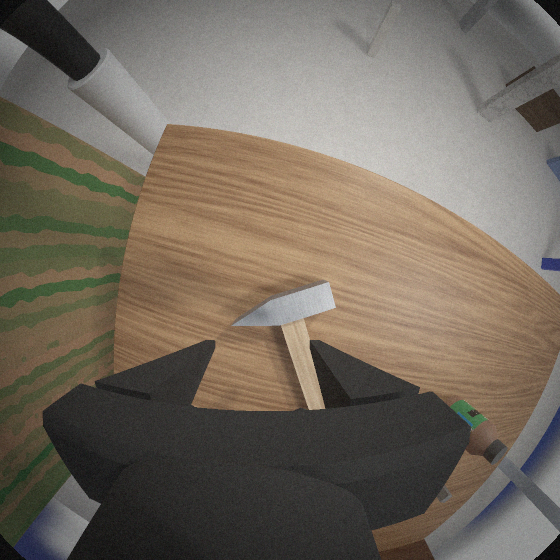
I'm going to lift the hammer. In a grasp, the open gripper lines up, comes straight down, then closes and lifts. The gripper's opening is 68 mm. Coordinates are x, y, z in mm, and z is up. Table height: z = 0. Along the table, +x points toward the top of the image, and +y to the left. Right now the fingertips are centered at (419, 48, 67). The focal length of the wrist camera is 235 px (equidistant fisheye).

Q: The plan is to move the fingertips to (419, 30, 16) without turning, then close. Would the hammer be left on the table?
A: Yes

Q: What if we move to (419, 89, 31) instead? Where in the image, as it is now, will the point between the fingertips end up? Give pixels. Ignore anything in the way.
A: (217, 328)

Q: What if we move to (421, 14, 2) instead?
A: (299, 317)

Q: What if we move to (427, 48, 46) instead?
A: (263, 325)

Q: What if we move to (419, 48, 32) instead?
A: (264, 329)
